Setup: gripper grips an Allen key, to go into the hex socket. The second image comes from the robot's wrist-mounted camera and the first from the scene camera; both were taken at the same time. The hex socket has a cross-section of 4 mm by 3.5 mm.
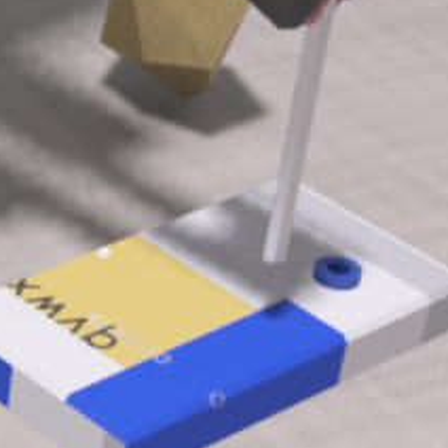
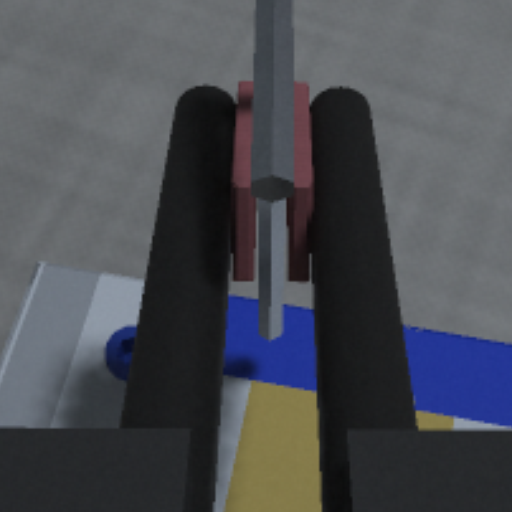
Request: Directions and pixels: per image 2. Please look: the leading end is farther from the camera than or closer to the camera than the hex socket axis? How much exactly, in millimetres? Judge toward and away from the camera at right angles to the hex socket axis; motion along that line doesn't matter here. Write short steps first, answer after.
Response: Image 2: leading end at [270, 329], hex socket at [131, 350]
Image 1: leading end at [273, 257], hex socket at [338, 268]
Let g be the gap along the axis, d the offset away from image 2's camera, and s the offset to the right in image 2
s ≈ 18.4 mm
In image 2 it looks -1.5 mm out along the axis: 0.44 g + 0.89 d - 0.11 s = -1.5
In image 1 it looks -0.3 mm out along the axis: 0.87 g - 0.15 d - 0.47 s = -0.3
Solving: g = 8.9 mm, d = -3.8 mm
=> closer, 3.8 mm
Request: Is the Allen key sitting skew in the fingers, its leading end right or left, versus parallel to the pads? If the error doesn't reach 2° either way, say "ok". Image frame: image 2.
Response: ok
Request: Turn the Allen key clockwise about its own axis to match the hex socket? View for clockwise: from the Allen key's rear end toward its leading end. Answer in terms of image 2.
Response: yes
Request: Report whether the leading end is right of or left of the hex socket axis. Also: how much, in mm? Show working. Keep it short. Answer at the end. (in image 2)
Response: Leading end at [270, 329], hex socket at [131, 350]
Gap along the axis ≈ 9.0 mm
Pushed straight in, it lands at [269, 360]
Its miss has a component of 136.9 px right
Scale that way ≈ 7.44 px/mm
Offset = 136.9 / 7.44 = 18.4 mm
=> right, 18.4 mm
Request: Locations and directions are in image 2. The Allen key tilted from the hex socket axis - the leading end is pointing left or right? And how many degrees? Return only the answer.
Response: 0°
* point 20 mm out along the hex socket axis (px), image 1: [364, 148]
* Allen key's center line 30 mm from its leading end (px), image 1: [311, 63]
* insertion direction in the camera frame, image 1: [-0.07, 0.79, 0.61]
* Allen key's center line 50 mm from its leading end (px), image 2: [273, 88]
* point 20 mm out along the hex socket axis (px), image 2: [118, 276]
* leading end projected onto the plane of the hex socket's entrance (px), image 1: [263, 311]
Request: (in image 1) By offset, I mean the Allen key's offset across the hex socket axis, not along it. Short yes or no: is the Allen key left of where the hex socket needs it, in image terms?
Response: Yes
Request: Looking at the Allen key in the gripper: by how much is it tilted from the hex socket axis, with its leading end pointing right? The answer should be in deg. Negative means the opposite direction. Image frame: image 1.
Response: 0
